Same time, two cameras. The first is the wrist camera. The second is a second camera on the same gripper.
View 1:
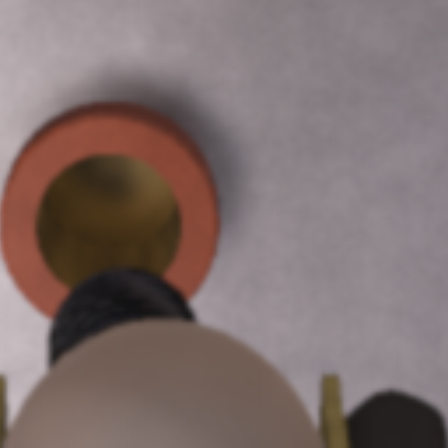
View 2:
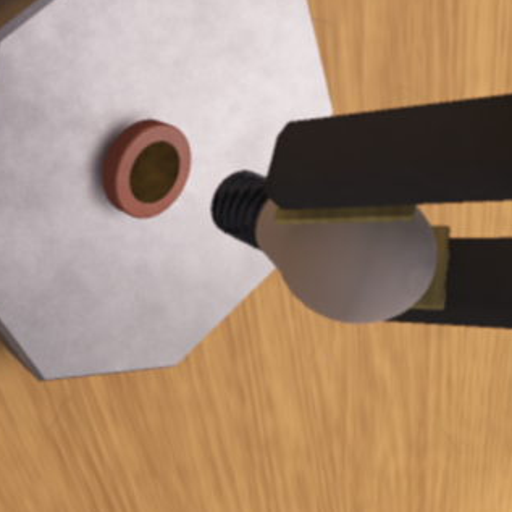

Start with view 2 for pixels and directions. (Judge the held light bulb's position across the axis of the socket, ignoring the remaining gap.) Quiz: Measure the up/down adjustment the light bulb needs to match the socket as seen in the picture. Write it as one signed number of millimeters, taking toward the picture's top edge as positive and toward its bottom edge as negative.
-0.9 mm
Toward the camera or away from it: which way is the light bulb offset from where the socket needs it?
Toward
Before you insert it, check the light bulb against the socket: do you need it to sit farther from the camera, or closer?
Farther
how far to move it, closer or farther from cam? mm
farther, 1.6 mm
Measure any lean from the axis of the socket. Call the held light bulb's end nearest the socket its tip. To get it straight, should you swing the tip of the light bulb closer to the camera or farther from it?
closer
